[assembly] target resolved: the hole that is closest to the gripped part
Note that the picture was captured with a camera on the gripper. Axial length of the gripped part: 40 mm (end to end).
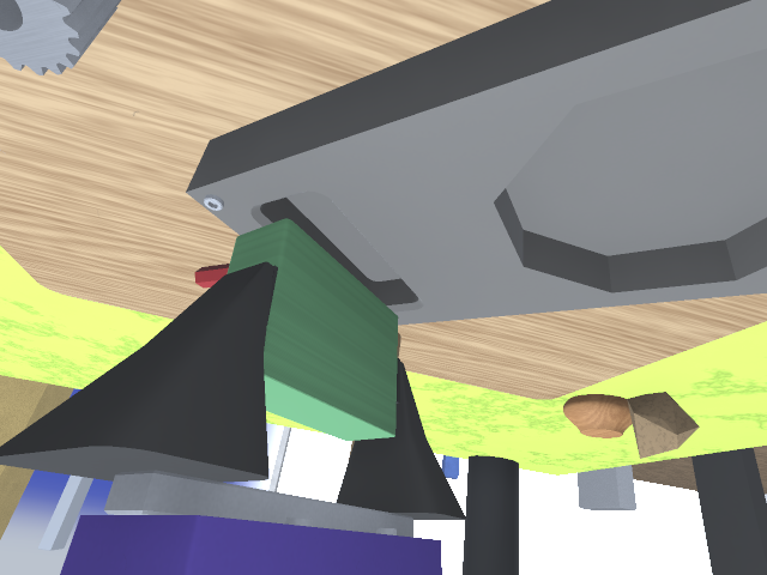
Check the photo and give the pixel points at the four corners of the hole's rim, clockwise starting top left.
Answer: (252, 211), (318, 193), (421, 306), (367, 312)
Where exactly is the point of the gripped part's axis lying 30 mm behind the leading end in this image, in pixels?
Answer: (316, 377)
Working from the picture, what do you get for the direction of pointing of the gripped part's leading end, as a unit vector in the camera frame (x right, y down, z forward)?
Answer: [0.04, -0.86, 0.51]
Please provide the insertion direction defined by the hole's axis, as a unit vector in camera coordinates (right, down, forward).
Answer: [0.14, -0.87, 0.47]
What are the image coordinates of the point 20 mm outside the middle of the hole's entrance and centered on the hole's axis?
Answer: (335, 321)
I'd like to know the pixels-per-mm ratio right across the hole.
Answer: 3.1
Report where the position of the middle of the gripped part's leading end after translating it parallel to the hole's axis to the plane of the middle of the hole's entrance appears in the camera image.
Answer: (334, 256)
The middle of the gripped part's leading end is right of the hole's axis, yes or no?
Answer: no
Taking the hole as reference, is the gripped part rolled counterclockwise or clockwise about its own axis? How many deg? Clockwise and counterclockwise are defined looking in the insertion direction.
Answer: counterclockwise, 1 deg
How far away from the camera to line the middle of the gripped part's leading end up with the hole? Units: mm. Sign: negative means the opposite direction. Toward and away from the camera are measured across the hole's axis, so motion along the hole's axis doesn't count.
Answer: 3
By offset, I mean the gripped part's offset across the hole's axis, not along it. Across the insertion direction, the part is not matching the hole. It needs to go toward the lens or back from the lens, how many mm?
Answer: Back from the lens, 3 mm.
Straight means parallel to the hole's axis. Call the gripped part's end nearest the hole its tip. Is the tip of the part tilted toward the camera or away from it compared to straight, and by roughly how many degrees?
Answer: Away from the camera, 4°
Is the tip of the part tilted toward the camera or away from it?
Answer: away
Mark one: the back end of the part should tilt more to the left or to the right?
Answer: left
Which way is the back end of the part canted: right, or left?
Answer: It's canted right.
